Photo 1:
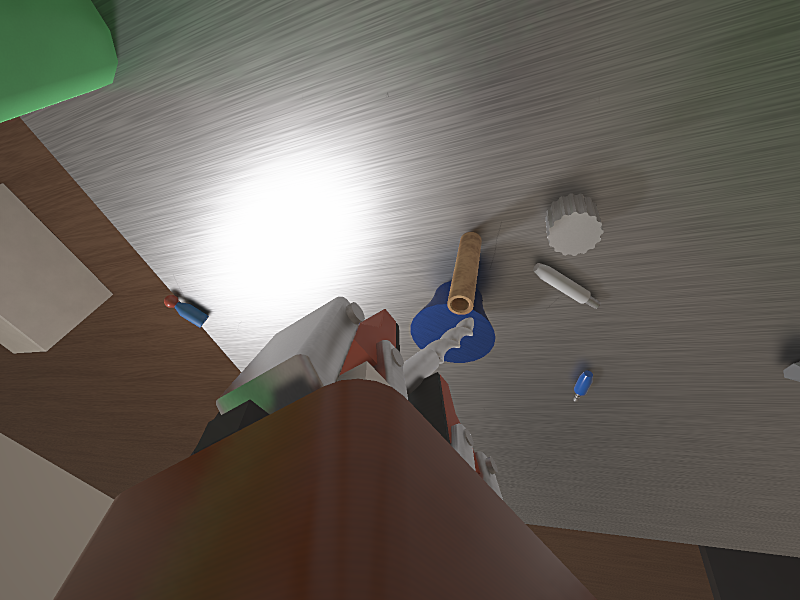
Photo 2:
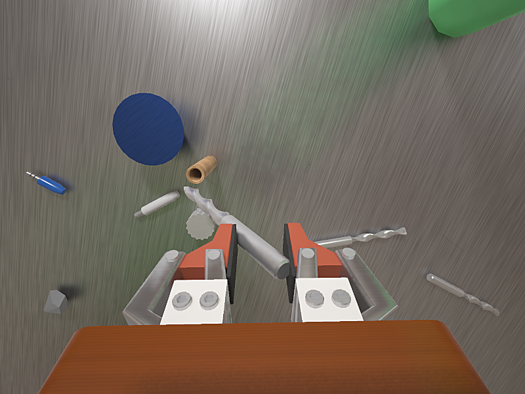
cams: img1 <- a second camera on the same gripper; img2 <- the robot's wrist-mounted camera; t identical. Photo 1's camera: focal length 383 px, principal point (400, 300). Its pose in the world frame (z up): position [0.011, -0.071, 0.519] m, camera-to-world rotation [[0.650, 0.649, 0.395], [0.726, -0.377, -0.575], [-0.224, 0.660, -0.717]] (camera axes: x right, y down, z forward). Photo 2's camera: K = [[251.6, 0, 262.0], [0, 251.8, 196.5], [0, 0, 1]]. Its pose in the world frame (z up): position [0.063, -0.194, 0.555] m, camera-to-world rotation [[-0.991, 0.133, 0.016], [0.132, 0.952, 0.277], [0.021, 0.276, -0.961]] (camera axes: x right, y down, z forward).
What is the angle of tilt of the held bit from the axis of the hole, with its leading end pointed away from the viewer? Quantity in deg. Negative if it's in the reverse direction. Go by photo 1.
31
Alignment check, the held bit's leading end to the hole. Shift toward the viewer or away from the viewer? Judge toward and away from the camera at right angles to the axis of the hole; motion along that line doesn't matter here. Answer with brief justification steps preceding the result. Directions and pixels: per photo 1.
Photo 1: leading end at (469, 325), hole at (460, 305)
Photo 2: leading end at (189, 189), hole at (195, 174)
Let g be the gap along the axis, d the offset away from photo 1's camera, and s the offset to the right in photo 1
s ≈ 6.2 mm
In photo 1 it looks 9.0 mm out along the axis: 0.68 g + 0.73 d - 0.02 s = 9.0
In photo 2 it looks 5.2 mm across the axis (down is positive): -0.95 d + 0.31 s = 5.2
Solving: g = 17.1 mm, d = -3.5 mm
So: away
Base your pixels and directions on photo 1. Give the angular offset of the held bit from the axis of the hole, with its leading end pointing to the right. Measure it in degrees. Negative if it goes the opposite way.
13
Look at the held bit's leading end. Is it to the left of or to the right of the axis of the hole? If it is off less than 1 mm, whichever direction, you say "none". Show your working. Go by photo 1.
Leading end at (469, 325), hole at (460, 305)
Gap along the axis ≈ 17.1 mm
Pushed straight in, it lands at (472, 302)
Its miss has a component of 12.1 px to the right
Scale that way ≈ 1.95 px/mm
Offset = 12.1 / 1.95 = 6.2 mm
So: right
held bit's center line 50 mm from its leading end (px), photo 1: (435, 354)
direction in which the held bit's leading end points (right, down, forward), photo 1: [0.42, -0.15, 0.90]
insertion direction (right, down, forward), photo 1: [0.22, -0.66, 0.72]
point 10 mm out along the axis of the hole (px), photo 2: (191, 177)
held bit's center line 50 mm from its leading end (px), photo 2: (220, 216)
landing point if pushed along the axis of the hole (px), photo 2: (195, 184)
